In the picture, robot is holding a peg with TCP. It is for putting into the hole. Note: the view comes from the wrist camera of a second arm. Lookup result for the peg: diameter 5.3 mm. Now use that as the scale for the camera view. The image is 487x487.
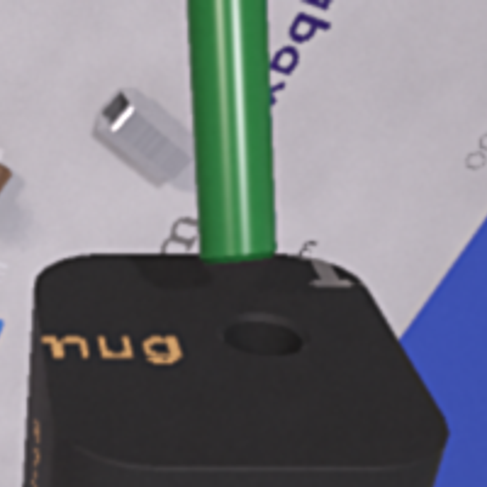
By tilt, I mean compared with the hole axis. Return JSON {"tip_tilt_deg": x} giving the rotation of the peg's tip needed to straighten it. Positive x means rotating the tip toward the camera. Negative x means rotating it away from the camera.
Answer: {"tip_tilt_deg": -23.3}
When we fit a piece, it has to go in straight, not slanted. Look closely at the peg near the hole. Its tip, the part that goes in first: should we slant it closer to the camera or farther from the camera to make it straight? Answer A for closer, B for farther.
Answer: B
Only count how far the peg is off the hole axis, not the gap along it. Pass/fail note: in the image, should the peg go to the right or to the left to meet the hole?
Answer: To the right
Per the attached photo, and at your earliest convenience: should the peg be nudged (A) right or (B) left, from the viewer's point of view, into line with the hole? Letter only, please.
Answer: A
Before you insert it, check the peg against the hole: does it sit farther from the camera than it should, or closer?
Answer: Closer
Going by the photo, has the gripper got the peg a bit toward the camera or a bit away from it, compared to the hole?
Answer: A bit toward the camera, 0.7 mm.
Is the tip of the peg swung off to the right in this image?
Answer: Yes.
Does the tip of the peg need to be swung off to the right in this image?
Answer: No.
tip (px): x=238, y=261
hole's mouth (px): x=263, y=333
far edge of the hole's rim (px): x=266, y=316
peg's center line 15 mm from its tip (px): x=227, y=30
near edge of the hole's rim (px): x=261, y=352
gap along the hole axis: 5.6 mm
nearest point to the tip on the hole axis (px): x=277, y=260
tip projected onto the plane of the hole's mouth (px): x=226, y=334
